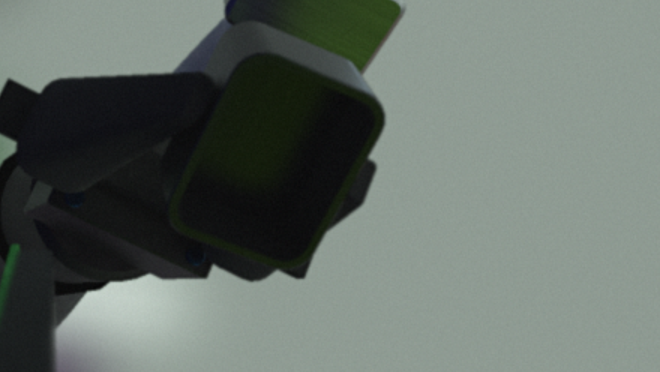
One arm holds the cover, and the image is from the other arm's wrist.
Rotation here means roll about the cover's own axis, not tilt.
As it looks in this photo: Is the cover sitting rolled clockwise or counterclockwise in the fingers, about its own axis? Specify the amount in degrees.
5° counterclockwise
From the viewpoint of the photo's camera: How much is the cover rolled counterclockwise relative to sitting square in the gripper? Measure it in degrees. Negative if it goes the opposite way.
5
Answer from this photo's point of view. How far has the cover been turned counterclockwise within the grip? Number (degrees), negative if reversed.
5
